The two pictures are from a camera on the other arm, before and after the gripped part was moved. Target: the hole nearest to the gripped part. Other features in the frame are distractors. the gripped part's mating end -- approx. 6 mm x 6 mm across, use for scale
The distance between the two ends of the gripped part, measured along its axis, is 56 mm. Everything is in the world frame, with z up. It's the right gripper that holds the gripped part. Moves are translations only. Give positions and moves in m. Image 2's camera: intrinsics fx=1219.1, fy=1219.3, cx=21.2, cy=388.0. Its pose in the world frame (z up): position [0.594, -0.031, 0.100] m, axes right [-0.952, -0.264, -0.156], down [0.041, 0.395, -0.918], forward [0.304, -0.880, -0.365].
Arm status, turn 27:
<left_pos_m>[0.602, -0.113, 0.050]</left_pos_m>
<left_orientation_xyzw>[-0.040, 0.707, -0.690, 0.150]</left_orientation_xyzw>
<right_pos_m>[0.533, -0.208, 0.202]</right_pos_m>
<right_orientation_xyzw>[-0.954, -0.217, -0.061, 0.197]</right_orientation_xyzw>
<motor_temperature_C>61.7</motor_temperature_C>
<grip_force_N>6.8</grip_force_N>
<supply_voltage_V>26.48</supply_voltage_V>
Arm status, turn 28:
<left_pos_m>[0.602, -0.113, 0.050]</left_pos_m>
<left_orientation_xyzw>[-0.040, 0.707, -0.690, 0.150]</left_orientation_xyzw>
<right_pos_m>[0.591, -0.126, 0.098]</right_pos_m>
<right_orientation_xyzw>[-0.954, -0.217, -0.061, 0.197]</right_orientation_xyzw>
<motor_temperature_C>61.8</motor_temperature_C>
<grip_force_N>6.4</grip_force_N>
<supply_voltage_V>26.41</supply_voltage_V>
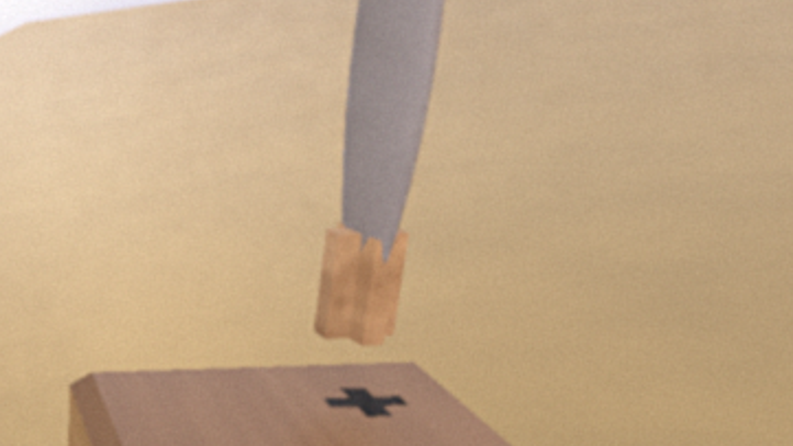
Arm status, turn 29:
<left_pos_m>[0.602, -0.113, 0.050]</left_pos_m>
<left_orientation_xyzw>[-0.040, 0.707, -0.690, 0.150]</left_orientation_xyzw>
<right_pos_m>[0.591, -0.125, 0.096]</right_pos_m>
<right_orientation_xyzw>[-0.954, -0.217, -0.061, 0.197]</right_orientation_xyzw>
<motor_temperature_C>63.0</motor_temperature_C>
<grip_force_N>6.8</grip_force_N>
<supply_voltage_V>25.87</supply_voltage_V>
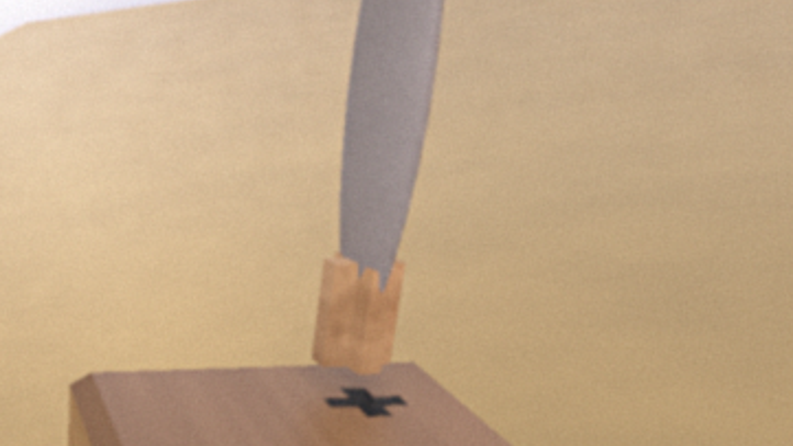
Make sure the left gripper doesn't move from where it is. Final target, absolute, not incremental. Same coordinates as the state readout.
[0.602, -0.113, 0.050]
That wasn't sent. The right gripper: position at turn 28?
[0.591, -0.126, 0.098]
